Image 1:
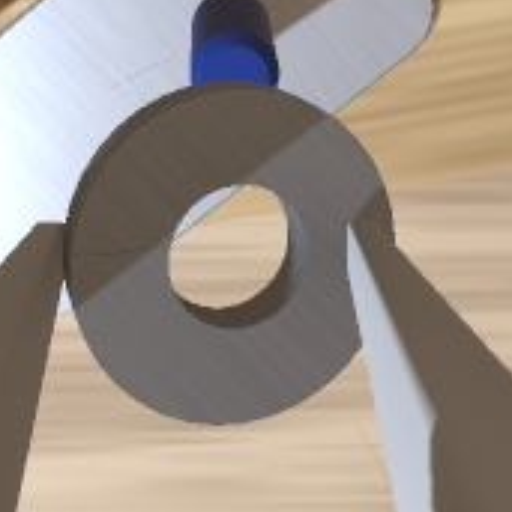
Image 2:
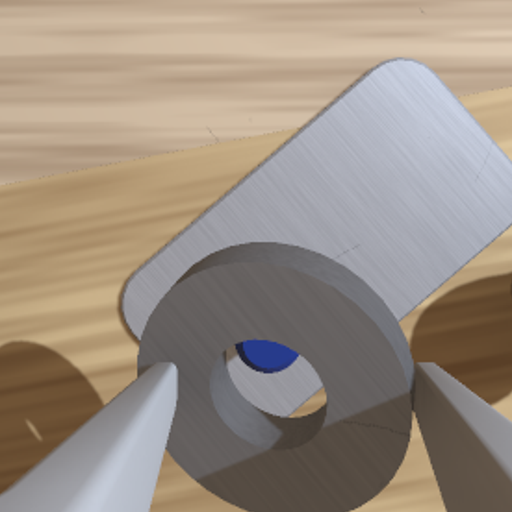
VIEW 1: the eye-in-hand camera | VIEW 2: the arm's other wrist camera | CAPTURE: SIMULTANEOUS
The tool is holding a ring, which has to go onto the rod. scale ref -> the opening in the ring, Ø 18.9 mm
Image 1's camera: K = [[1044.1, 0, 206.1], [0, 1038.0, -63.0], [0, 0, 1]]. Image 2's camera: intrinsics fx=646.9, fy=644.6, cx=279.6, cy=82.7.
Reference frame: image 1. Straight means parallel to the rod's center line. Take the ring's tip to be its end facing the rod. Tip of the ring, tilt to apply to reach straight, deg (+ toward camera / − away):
9.9°
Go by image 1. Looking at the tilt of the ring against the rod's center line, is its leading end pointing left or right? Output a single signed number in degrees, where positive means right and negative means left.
-15.7
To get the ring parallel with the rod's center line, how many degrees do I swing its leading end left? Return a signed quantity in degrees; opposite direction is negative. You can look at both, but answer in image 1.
-15.7
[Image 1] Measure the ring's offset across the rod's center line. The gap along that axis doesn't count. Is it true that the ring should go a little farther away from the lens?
No
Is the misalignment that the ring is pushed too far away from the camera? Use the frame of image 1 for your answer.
Yes
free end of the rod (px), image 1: (235, 77)
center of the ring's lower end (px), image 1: (223, 239)
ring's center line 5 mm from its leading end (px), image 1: (233, 250)
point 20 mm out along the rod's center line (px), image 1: (238, 122)
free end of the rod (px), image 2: (268, 342)
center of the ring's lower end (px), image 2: (279, 366)
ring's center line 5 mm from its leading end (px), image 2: (271, 384)
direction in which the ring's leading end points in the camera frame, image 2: [0.26, -0.18, 0.95]
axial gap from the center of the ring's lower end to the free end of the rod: 36.0 mm
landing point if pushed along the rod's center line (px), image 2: (279, 294)
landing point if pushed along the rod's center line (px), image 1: (219, 136)
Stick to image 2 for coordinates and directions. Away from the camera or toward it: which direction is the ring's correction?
Away from the camera.
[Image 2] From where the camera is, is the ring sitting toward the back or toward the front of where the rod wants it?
front
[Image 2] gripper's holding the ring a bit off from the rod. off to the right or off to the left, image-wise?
to the right
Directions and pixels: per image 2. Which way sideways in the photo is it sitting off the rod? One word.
right
